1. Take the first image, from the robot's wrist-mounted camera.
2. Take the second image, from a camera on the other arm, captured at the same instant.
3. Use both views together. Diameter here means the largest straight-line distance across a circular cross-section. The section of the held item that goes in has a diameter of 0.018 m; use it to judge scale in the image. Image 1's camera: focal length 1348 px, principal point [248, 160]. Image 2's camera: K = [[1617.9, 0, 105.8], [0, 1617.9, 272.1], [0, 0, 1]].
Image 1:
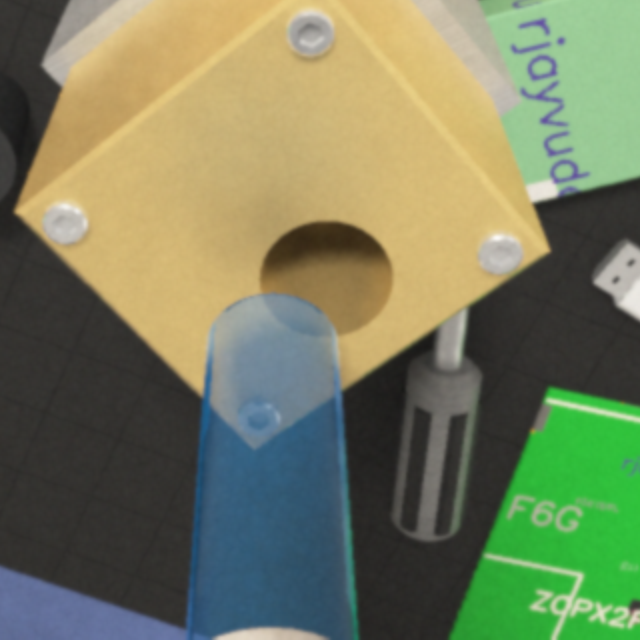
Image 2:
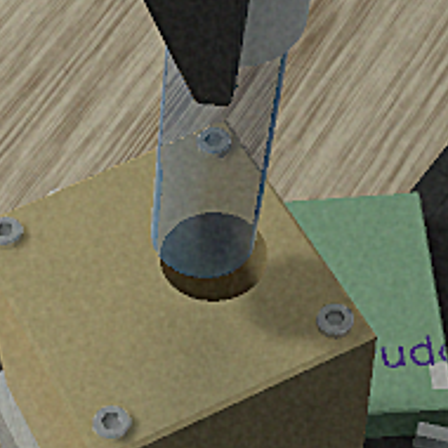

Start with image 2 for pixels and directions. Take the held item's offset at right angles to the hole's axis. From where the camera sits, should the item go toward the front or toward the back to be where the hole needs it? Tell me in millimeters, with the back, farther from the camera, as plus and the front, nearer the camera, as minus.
+7.7 mm

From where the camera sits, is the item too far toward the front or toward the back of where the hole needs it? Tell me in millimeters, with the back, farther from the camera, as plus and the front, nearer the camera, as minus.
-7.7 mm

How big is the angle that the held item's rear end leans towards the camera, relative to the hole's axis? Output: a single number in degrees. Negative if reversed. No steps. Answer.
1

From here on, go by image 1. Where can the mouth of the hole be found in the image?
[326, 280]

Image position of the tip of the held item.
[272, 342]

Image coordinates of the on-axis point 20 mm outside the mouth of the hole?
[331, 353]

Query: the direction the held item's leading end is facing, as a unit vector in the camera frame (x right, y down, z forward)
[0.02, -0.50, 0.86]

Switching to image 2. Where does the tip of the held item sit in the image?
[202, 237]

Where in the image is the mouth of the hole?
[213, 256]

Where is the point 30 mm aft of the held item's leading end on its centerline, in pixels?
[216, 130]

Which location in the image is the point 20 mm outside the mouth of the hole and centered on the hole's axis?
[211, 191]

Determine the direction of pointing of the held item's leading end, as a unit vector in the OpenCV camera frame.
[-0.02, 0.54, 0.84]

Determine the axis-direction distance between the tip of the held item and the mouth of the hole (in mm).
17.2 mm

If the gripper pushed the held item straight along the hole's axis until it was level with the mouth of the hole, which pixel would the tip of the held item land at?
[204, 291]

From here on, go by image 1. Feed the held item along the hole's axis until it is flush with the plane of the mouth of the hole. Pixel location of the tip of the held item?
[272, 279]

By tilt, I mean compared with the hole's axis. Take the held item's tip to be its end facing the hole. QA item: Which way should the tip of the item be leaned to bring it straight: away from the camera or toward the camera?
The tip should be leaned 5° away from the camera.

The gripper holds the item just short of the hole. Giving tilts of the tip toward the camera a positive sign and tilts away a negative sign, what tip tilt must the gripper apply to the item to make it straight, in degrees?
-5°

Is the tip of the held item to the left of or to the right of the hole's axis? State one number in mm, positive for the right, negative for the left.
-7.9
